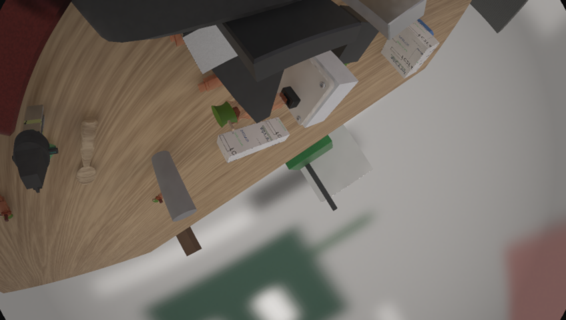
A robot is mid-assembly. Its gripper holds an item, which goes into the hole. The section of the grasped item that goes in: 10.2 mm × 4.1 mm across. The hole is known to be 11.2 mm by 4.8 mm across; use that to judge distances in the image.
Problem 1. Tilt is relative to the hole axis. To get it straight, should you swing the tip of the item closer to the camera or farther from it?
closer
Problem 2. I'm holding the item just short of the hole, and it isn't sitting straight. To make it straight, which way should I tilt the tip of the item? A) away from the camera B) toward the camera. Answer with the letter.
B
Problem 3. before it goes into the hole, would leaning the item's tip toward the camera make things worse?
no
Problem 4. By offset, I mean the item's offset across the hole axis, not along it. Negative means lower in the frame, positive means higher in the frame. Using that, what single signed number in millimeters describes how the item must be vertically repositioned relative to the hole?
-1.4 mm
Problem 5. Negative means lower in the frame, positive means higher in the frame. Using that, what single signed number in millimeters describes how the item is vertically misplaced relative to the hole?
+1.4 mm
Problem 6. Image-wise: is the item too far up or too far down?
Too far up
